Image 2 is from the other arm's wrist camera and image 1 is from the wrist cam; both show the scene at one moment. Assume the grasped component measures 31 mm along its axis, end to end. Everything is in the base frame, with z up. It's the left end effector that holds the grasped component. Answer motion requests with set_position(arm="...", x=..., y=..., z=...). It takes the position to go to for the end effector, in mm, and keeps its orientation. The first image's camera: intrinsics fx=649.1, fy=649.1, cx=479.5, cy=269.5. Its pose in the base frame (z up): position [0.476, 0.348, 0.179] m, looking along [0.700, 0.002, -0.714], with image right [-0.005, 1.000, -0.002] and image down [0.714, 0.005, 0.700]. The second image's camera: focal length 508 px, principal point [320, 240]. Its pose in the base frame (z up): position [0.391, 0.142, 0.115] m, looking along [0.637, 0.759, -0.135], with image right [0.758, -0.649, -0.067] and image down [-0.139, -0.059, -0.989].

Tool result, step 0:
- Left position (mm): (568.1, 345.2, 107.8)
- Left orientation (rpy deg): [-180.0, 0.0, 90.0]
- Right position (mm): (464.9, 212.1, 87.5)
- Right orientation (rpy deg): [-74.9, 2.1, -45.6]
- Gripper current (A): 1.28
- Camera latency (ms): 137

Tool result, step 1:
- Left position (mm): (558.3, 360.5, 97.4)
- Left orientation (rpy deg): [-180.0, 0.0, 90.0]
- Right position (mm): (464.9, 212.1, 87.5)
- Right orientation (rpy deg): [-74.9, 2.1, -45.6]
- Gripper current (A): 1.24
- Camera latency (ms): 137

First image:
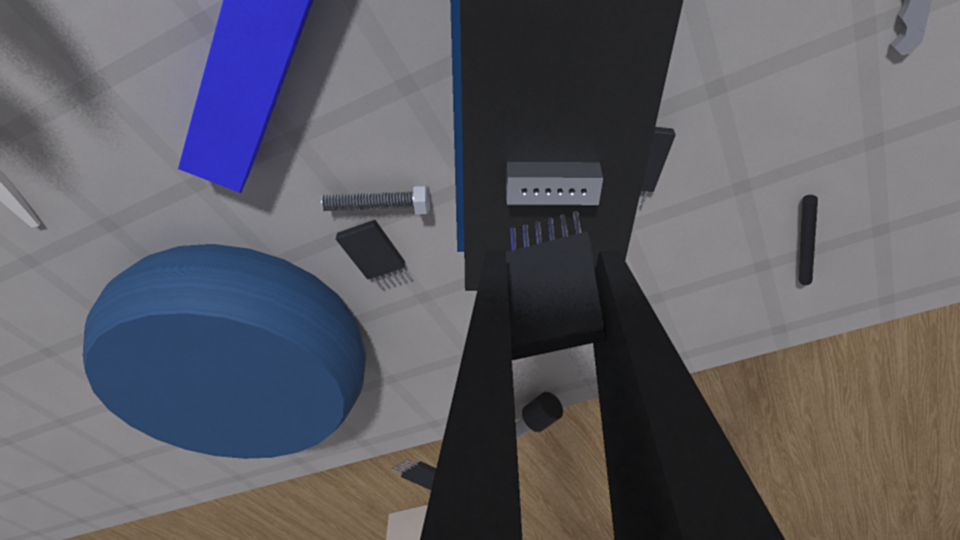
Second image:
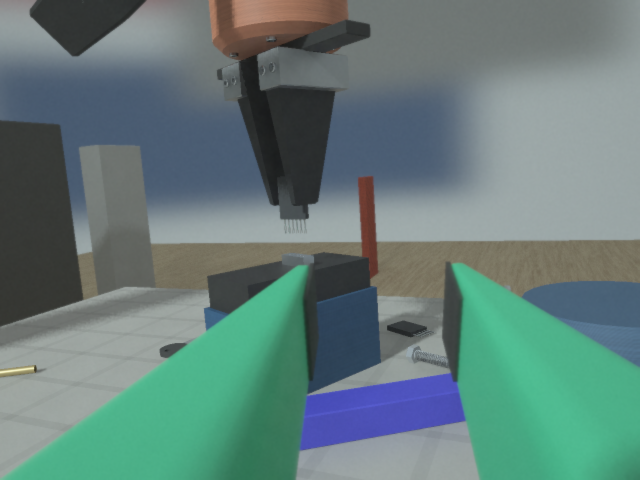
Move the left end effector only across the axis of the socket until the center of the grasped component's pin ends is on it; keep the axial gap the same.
set_position(arm="left", x=560.8, y=363.7, z=97.4)
